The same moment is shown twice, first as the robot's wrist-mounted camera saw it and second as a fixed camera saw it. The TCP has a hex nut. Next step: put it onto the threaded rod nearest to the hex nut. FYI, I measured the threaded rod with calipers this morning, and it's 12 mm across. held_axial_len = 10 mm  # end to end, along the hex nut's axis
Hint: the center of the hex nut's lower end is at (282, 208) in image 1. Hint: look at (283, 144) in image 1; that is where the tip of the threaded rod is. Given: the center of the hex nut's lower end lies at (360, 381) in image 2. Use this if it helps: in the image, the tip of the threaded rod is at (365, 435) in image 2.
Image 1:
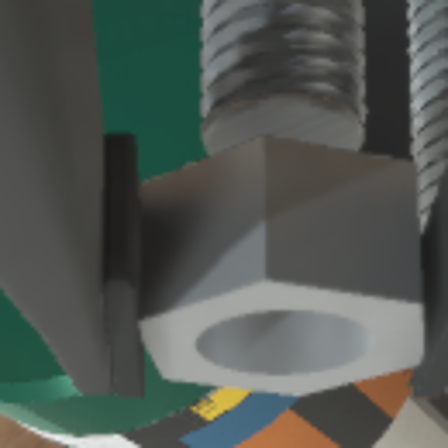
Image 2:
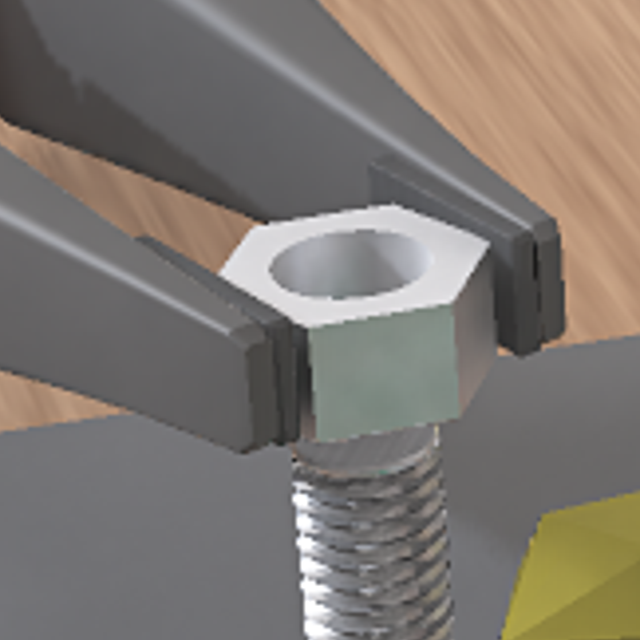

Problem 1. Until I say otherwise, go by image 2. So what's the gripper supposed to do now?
It's lined up and straight, so guide it straight on.

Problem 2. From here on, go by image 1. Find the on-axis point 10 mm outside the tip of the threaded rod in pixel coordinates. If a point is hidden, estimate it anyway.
(285, 274)

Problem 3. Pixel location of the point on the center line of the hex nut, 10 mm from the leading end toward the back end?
(284, 341)

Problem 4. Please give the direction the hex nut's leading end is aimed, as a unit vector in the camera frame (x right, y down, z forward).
[0.00, -0.98, 0.19]

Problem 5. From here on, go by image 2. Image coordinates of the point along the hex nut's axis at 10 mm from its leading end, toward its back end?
(351, 266)

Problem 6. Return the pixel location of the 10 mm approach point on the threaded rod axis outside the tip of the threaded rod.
(356, 321)

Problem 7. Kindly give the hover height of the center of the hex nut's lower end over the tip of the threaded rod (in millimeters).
4.9 mm

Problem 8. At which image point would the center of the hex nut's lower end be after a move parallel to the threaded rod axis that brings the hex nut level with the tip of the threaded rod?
(364, 436)

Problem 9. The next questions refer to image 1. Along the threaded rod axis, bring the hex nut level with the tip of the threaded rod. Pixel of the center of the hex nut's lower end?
(281, 145)

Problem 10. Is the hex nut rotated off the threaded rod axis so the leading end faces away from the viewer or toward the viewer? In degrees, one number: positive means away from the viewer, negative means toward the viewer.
0
